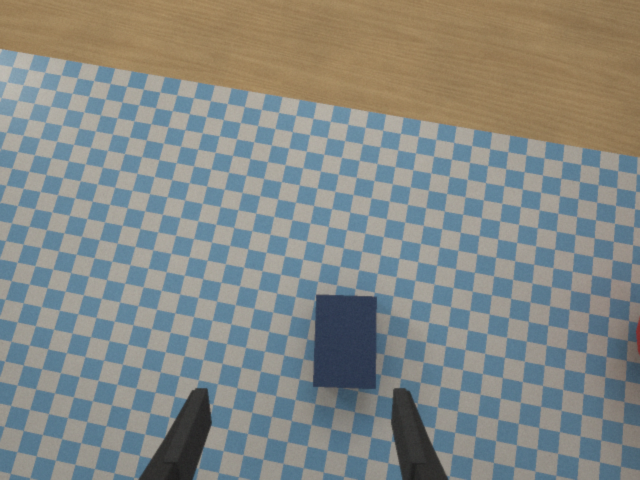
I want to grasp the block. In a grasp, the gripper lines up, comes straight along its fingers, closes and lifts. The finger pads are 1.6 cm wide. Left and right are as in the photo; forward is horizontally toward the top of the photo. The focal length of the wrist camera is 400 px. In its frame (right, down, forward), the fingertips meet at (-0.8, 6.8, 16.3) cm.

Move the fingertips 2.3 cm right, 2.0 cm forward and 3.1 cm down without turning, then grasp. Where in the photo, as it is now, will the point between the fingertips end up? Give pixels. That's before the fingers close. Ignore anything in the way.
(352, 347)

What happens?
It's held firmly, and lifts cleanly.
